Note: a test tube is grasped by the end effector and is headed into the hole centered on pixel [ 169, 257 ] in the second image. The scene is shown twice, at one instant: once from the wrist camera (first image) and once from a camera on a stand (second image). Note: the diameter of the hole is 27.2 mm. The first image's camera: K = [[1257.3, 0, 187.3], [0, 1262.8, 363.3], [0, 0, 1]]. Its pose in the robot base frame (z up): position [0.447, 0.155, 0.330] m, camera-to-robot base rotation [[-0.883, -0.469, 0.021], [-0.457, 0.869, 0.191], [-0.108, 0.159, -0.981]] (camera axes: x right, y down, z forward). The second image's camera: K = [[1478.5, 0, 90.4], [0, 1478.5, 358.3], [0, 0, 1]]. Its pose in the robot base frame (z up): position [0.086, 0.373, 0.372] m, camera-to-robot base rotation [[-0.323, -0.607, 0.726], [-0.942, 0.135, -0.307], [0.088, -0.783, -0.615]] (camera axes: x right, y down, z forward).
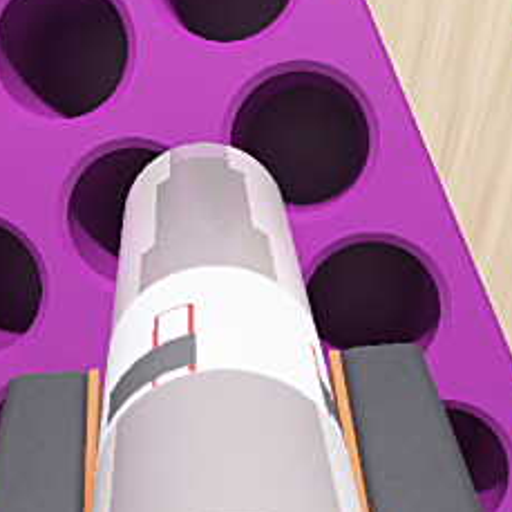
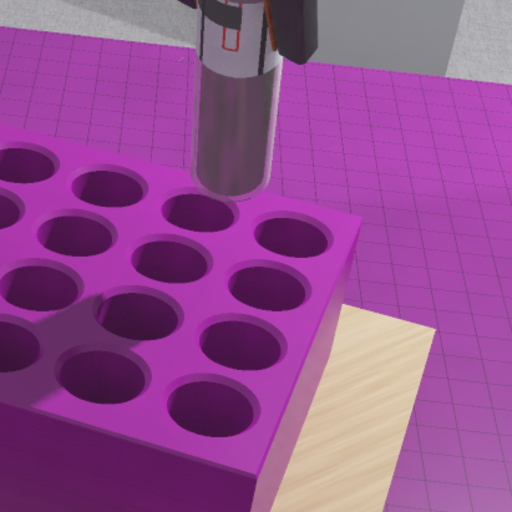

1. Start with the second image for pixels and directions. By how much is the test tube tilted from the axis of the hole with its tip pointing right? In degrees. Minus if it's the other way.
4
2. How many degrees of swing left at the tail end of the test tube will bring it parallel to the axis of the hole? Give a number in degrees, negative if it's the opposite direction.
-4
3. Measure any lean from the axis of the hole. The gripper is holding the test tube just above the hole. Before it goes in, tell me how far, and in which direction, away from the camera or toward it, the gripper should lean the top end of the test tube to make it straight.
17 degrees, away from the camera
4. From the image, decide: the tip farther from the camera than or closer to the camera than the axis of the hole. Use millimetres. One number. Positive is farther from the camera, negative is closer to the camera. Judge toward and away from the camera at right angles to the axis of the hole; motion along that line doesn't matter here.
-9.4
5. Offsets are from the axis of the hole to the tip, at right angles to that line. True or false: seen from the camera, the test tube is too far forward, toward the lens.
True
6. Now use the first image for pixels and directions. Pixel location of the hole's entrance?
(132, 217)
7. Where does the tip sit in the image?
(204, 220)
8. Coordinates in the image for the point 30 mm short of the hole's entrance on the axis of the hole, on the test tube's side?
(106, 225)
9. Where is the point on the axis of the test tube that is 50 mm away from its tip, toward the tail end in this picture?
(213, 348)
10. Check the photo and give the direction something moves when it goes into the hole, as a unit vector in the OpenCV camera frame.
[0.11, -0.16, 0.98]
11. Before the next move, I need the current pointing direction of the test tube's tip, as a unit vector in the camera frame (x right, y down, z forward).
[-0.01, -0.43, 0.90]
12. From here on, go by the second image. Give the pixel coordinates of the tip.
(229, 174)
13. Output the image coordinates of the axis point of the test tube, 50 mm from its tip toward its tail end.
(238, 60)
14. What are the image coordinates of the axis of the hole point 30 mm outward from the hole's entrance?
(180, 184)
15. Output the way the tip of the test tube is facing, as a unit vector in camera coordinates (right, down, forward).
[0.02, 0.58, 0.81]
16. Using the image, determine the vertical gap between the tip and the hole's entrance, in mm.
42.3 mm
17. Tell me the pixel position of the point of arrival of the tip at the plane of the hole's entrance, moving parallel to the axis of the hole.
(212, 279)
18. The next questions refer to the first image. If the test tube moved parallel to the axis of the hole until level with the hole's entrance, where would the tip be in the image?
(224, 209)
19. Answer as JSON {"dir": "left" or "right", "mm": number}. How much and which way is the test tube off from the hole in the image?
{"dir": "right", "mm": 18.2}
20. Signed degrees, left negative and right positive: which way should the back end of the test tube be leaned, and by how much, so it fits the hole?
-7°
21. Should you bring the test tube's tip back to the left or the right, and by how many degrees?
The right, 7°
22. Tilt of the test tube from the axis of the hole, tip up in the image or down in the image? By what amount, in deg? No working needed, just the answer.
Up, 16°
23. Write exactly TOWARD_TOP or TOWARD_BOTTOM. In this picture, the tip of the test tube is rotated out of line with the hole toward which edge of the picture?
TOWARD_TOP
